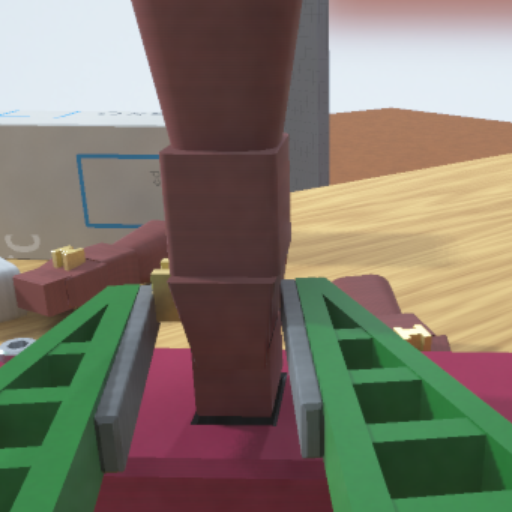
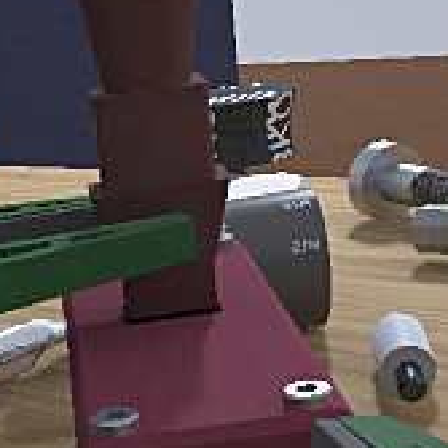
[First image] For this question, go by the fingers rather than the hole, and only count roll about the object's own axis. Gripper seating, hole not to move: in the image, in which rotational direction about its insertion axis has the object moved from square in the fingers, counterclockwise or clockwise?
Clockwise
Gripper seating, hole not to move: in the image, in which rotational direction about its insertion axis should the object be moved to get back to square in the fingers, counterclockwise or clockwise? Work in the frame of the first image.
Counterclockwise
